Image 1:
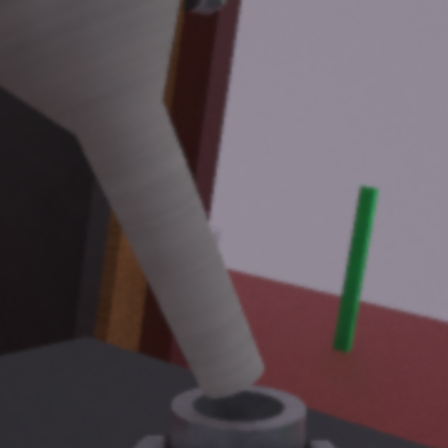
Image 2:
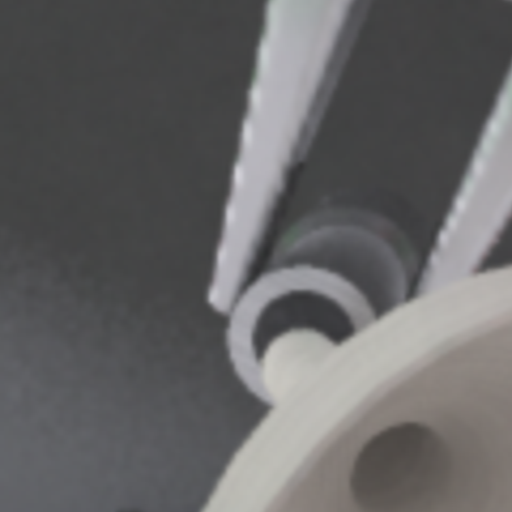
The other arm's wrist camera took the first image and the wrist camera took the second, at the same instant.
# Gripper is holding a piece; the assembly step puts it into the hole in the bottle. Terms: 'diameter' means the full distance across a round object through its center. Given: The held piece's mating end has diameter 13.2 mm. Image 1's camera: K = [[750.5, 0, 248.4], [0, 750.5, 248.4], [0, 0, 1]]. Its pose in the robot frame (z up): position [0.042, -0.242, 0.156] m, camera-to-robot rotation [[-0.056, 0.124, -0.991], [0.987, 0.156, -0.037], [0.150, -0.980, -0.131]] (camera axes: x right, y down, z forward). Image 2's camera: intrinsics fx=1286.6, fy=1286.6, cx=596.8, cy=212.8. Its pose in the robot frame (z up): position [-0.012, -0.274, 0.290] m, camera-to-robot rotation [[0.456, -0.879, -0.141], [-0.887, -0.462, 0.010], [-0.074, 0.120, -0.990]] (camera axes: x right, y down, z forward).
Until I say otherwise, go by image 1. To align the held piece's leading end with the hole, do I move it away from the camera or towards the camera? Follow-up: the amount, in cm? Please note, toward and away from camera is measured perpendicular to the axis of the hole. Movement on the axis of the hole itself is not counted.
0.25 cm towards

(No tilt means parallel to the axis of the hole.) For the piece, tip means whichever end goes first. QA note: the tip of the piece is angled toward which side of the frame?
Right

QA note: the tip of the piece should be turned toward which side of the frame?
Left

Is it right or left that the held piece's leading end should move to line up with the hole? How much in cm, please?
0.11 cm right

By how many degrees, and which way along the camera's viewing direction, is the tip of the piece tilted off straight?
10° away from the camera
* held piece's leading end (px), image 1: (232, 378)
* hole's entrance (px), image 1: (238, 405)
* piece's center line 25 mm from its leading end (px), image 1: (172, 238)
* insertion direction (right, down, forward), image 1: [-0.04, 0.99, 0.13]
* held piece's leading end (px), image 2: (299, 366)
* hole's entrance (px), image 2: (304, 340)
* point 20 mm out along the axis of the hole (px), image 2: (273, 383)
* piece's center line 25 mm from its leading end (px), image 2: (351, 421)
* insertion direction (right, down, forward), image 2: [-0.03, -0.17, 0.99]
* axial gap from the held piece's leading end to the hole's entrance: 0.35 cm
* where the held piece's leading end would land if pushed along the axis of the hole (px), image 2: (304, 359)
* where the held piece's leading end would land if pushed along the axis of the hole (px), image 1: (232, 399)

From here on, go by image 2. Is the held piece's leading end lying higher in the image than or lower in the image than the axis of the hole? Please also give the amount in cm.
0.28 cm lower
